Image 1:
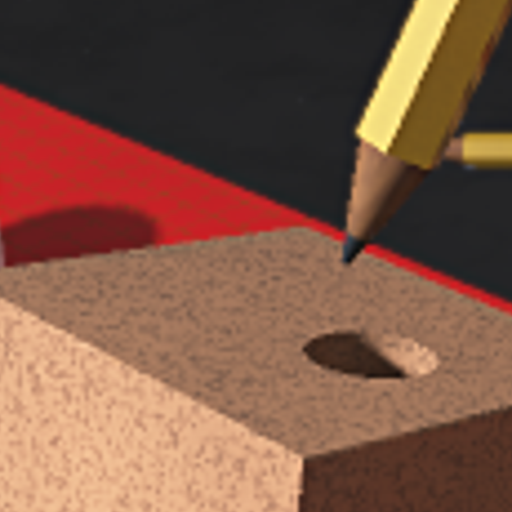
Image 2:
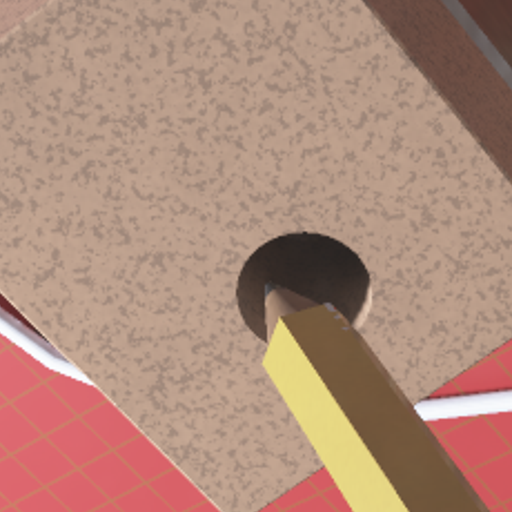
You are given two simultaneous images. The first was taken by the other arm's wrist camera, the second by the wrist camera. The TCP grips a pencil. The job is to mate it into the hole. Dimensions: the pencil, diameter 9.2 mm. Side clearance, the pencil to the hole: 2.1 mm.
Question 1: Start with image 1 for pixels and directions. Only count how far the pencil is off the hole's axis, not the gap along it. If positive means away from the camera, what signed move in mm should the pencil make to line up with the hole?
-4 mm
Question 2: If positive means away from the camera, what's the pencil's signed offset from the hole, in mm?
+4 mm
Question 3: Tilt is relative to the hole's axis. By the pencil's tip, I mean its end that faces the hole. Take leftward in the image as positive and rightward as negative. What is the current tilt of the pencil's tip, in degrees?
17.5°
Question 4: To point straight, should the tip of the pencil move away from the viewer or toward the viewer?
away
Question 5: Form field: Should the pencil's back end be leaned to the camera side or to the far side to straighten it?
The back end should be leaned 2.1° to the camera side.
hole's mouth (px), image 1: (371, 354)
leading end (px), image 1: (345, 263)
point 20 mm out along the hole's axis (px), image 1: (394, 162)
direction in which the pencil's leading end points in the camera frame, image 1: [-0.44, 0.88, 0.17]
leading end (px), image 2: (269, 286)
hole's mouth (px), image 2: (304, 293)
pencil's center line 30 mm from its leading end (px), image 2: (376, 445)
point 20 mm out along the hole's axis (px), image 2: (303, 396)
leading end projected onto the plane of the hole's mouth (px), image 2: (271, 250)
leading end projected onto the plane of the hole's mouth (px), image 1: (337, 336)
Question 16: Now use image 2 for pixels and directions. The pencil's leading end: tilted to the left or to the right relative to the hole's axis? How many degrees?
left, 17.6°
